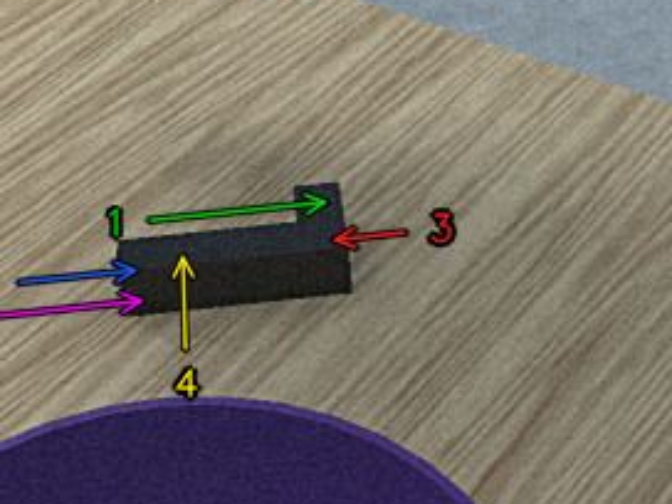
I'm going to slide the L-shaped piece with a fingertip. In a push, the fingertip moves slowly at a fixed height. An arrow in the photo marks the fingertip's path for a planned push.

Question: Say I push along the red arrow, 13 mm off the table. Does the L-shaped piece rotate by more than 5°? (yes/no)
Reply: no
